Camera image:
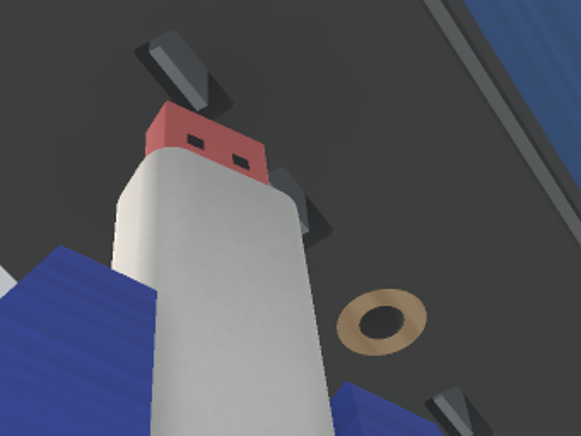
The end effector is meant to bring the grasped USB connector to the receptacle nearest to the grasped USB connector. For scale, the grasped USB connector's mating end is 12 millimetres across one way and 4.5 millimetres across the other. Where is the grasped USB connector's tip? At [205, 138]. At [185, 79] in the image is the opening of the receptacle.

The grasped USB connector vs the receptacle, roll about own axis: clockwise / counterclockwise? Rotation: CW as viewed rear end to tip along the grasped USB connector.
Counterclockwise

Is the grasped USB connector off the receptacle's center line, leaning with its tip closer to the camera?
No

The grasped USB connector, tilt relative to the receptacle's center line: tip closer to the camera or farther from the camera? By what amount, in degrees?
Farther, 8°

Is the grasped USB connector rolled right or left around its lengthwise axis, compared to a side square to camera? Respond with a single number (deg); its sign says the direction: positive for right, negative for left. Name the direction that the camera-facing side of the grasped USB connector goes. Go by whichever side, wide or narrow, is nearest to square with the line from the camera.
32

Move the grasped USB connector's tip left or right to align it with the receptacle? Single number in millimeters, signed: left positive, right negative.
2.2

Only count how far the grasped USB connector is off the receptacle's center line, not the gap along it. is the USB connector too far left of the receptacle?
no

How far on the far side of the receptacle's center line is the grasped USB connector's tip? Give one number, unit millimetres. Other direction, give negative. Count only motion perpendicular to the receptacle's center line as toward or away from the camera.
4.5

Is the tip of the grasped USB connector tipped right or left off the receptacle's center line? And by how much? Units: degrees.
Left, 1°

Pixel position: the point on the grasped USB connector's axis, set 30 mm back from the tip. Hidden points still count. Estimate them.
[214, 346]

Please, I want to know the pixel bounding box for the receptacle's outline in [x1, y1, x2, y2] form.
[131, 27, 237, 129]

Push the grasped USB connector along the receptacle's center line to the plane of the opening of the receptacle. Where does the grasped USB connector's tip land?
[205, 112]

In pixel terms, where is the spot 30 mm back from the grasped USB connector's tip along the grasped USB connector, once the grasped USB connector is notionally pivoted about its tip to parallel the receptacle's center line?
[207, 385]

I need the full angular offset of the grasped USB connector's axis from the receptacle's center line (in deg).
8°
